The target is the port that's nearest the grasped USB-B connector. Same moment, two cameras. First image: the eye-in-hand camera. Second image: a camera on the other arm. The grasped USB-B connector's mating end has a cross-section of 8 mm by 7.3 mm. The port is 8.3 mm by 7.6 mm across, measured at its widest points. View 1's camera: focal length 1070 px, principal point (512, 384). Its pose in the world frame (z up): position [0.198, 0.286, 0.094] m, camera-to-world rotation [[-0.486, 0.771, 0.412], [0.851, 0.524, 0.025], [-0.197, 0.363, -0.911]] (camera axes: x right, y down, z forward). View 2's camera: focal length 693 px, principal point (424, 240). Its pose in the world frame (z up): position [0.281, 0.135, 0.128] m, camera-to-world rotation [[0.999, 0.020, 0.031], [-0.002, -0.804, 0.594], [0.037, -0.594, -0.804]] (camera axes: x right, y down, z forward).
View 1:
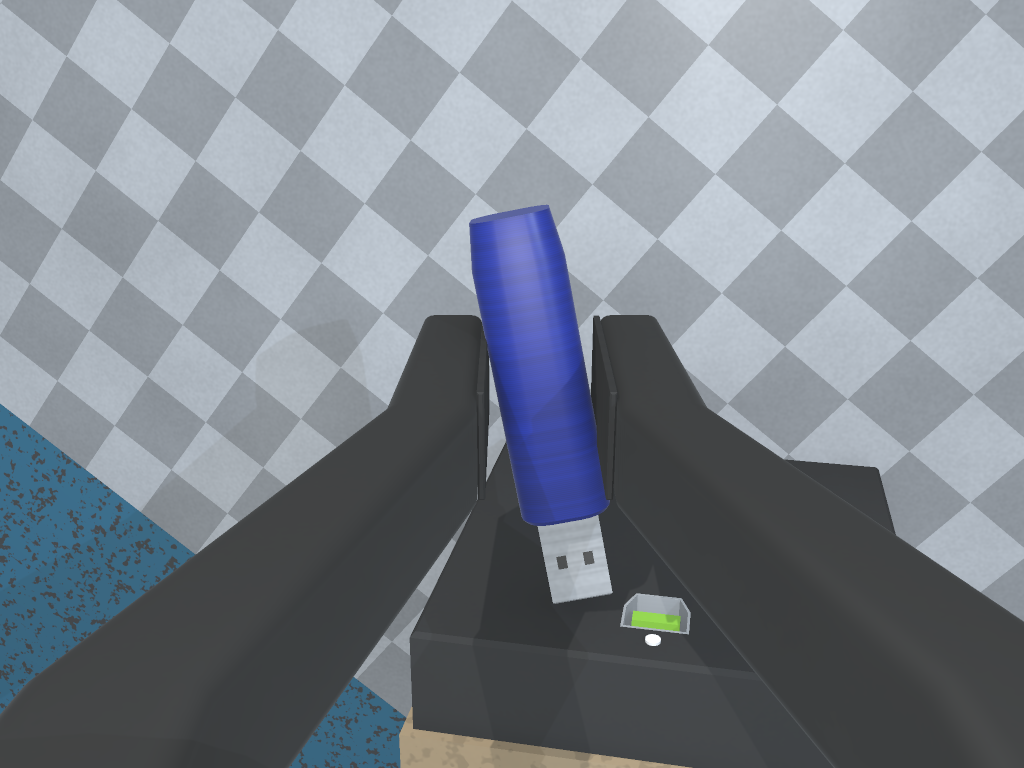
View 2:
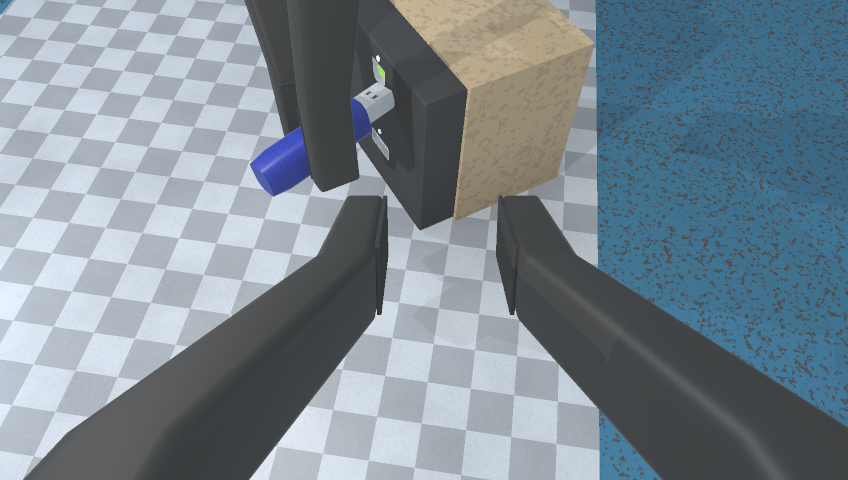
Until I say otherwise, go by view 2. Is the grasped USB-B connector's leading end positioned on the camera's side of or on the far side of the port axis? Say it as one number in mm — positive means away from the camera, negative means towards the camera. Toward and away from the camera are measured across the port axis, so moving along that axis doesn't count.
-7.1
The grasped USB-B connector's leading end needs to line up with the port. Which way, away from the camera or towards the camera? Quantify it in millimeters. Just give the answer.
away, 7.1 mm
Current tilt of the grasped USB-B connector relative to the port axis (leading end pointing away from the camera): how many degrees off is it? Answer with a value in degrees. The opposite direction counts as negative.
+5
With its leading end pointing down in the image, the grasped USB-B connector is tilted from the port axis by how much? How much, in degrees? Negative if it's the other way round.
-13
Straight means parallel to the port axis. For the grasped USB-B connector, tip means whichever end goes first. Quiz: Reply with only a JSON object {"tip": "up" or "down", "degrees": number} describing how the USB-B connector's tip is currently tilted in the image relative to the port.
{"tip": "up", "degrees": 13}
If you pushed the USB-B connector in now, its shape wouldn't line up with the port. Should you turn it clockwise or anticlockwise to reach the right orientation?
Turn it clockwise.
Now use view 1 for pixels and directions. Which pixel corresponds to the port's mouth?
(656, 612)
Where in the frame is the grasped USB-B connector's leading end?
(581, 588)
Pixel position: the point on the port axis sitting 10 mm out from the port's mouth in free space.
(660, 547)
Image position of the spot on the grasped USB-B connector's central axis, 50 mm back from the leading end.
(511, 223)
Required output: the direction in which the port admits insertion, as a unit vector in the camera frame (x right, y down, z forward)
[0.00, 0.93, 0.37]
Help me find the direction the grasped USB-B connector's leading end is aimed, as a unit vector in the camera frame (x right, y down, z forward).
[0.19, 0.96, 0.22]
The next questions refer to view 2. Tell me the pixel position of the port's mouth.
(379, 73)
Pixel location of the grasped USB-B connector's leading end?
(387, 95)
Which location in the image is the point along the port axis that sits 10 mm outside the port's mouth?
(352, 82)
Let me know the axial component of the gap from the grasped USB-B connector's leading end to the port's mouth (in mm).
2.3 mm
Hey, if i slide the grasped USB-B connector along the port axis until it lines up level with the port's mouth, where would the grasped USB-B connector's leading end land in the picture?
(393, 92)
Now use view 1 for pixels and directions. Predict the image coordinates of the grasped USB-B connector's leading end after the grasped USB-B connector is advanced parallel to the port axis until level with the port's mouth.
(581, 602)
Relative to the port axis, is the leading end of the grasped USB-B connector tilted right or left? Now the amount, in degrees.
right, 12°
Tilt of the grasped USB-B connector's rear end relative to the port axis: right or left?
left
